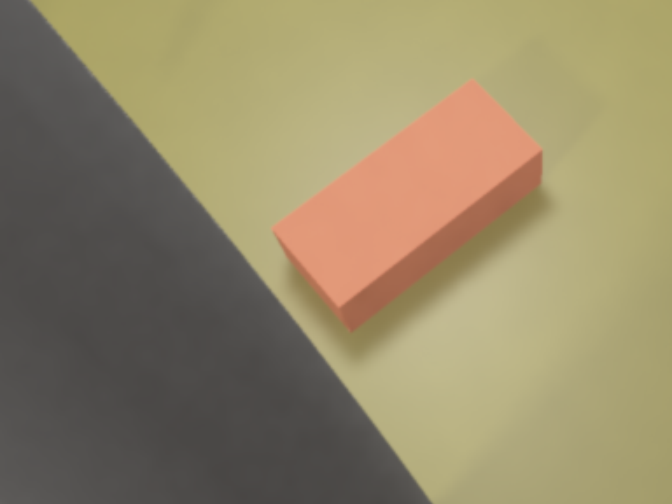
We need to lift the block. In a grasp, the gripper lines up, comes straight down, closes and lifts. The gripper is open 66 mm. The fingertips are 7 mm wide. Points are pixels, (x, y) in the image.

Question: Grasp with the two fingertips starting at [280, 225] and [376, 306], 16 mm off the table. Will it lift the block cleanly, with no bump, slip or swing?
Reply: Yes
